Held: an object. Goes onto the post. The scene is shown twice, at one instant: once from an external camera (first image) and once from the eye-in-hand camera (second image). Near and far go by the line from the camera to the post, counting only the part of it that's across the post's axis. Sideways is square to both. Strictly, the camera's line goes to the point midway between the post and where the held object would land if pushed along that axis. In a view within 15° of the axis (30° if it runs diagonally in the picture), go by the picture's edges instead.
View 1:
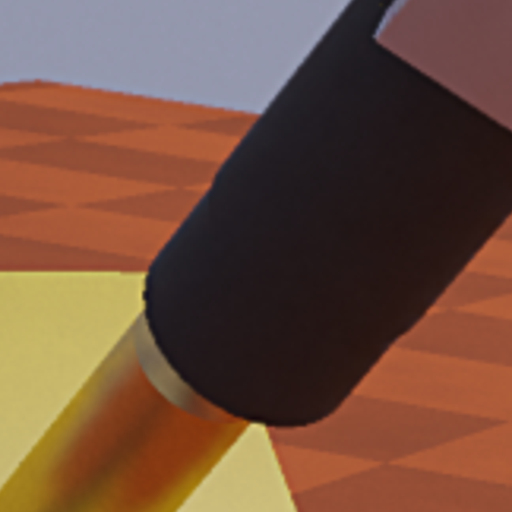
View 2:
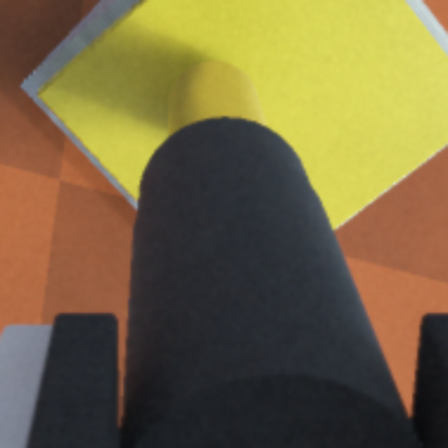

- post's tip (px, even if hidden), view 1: (212, 348)
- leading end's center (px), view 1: (248, 330)
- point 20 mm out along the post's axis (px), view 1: (297, 244)
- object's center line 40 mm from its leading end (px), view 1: (426, 113)
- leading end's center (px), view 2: (223, 198)
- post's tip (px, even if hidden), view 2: (223, 175)
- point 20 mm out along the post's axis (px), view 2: (230, 224)
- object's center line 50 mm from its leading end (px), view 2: (250, 365)
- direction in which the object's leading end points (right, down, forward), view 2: [-0.01, -0.38, 0.92]
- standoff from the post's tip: 5.4 mm
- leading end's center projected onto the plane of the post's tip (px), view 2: (221, 186)
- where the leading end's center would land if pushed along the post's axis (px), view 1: (225, 358)
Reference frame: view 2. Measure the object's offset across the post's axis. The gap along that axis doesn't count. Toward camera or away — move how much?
1.8 mm toward the camera.
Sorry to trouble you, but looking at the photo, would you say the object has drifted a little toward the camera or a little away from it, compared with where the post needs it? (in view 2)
away
